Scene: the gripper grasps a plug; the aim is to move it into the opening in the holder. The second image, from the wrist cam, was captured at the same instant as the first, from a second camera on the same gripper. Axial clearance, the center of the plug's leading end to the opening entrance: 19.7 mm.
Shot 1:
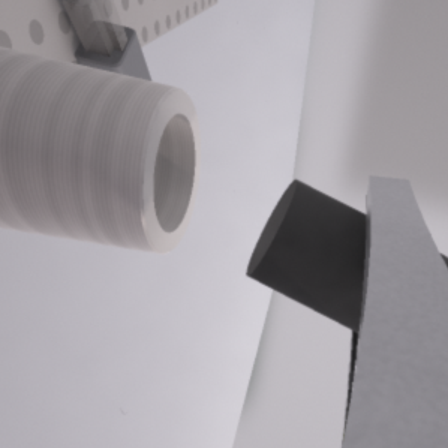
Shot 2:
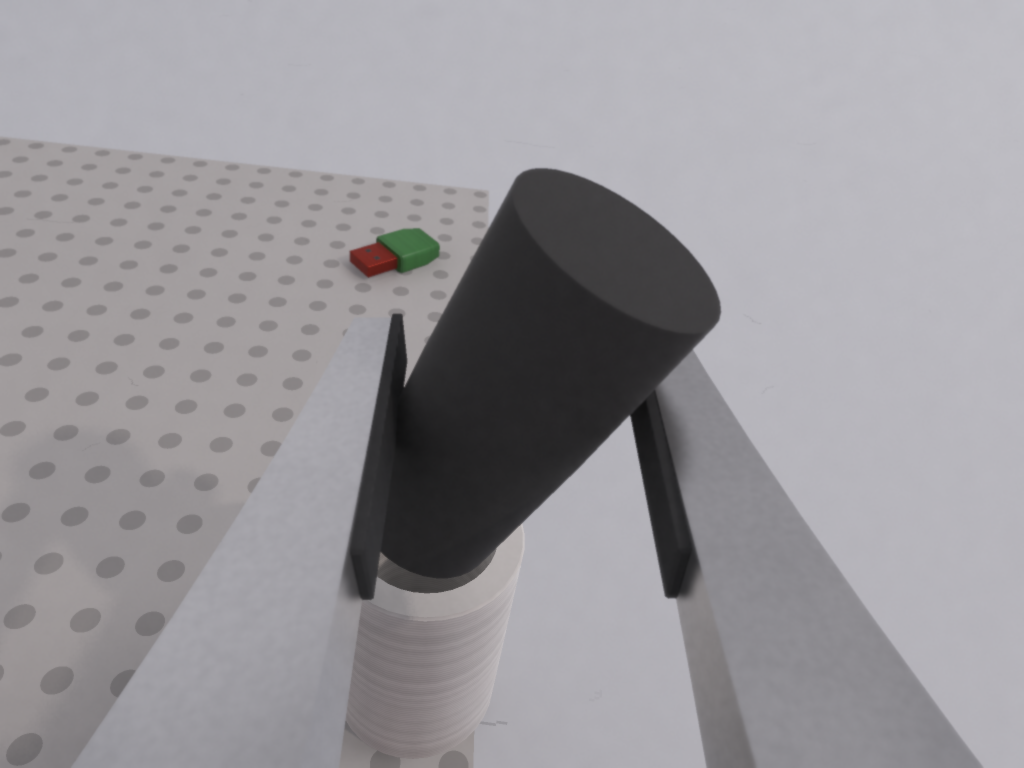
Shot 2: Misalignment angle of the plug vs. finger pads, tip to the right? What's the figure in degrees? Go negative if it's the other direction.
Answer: -28

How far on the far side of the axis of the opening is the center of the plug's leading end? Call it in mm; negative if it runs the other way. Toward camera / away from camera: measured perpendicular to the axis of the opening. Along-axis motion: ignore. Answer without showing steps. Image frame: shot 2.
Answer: -11.7

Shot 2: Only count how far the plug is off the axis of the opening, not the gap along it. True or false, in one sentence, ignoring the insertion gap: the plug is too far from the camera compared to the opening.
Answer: False, it is not too far from the camera.

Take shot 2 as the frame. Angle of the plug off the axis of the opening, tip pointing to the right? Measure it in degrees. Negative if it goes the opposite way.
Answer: -21

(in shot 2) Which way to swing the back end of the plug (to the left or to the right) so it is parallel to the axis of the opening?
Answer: left

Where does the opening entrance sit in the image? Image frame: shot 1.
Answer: (177, 174)

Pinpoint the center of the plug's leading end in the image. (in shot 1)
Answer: (270, 227)

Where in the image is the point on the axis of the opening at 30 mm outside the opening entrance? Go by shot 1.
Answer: (331, 205)

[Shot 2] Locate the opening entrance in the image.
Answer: (428, 531)

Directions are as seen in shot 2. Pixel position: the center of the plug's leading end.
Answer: (426, 511)

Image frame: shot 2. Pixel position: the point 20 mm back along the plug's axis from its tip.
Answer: (498, 412)

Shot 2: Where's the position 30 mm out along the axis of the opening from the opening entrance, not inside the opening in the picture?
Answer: (439, 391)

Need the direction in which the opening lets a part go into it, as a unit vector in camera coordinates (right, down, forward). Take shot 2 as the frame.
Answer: [-0.12, 0.75, 0.65]

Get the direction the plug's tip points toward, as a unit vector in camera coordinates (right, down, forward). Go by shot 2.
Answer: [-0.48, 0.66, 0.58]

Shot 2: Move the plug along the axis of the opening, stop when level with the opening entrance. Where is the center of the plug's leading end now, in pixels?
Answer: (420, 595)

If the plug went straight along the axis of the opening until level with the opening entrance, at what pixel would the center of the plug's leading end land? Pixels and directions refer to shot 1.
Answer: (153, 206)

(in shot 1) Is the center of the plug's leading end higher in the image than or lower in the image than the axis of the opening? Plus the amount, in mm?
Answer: 6.3 mm lower

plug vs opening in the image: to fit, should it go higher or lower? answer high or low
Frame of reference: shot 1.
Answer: high
